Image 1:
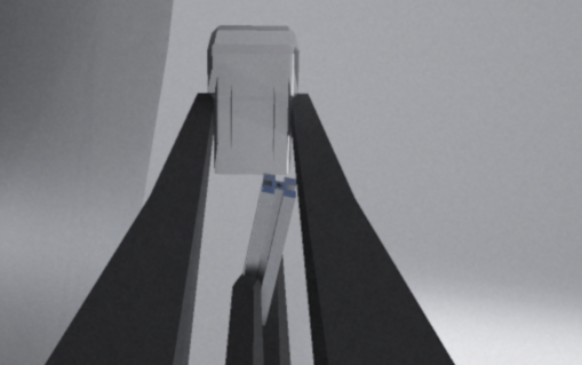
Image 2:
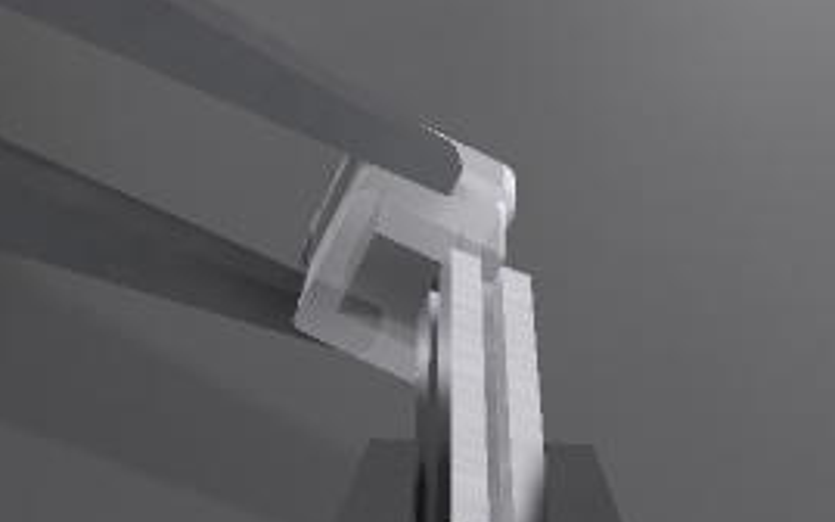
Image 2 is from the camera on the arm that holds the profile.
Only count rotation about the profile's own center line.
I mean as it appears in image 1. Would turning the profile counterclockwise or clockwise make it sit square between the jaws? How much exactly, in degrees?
22° clockwise

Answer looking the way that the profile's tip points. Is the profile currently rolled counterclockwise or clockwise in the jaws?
Clockwise

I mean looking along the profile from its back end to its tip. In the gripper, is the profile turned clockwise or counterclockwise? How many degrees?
22° clockwise

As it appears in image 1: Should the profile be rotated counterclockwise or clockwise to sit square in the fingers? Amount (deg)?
22° clockwise
